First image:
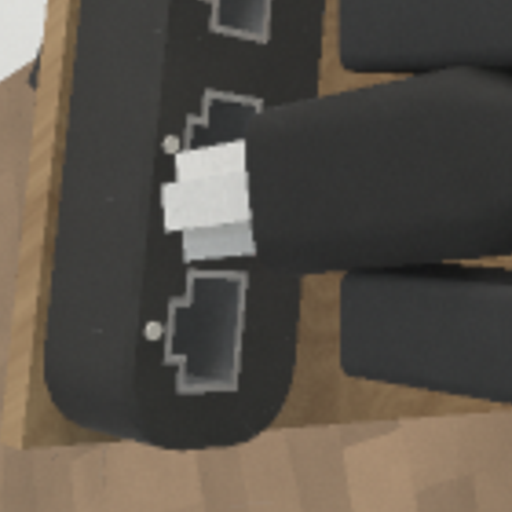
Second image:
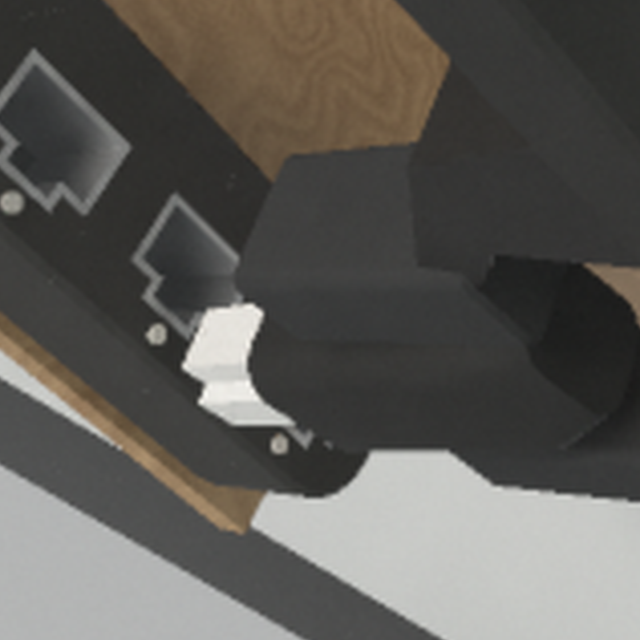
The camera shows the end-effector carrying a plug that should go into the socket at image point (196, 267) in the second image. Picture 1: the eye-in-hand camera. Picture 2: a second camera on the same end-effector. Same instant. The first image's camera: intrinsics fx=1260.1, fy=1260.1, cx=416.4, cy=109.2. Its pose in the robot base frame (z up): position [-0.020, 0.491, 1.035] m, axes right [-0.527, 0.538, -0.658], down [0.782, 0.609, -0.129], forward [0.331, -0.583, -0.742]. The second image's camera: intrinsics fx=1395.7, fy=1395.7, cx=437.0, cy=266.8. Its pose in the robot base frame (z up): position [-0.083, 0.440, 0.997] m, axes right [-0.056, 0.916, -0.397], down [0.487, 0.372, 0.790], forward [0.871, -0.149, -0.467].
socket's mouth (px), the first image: (228, 152)
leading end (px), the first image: (202, 206)
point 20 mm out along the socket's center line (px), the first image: (349, 154)
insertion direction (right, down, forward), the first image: [-0.75, 0.02, 0.66]
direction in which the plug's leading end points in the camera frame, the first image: [-0.75, 0.15, 0.64]
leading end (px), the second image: (236, 366)
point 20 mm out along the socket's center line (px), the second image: (330, 264)
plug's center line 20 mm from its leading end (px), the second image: (360, 355)
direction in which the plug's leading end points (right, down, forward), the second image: [-0.67, 0.10, 0.73]
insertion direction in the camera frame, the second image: [-0.75, 0.02, 0.66]
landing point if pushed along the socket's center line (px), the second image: (201, 364)
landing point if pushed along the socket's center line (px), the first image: (170, 204)

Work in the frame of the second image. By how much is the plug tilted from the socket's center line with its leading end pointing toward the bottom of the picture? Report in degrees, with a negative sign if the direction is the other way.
5

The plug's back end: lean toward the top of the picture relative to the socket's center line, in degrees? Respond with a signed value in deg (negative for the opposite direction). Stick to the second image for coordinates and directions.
5

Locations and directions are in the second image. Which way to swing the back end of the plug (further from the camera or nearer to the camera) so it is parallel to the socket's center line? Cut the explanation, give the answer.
further

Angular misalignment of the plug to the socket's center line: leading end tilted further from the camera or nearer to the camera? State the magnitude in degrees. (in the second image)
further, 6°

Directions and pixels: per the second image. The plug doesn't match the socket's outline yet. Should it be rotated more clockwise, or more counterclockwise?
It should be rotated more clockwise.

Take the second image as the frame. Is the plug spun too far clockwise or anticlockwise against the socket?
anticlockwise

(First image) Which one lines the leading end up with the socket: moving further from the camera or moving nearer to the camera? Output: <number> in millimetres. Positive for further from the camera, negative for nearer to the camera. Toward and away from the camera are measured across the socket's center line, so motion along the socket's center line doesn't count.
8
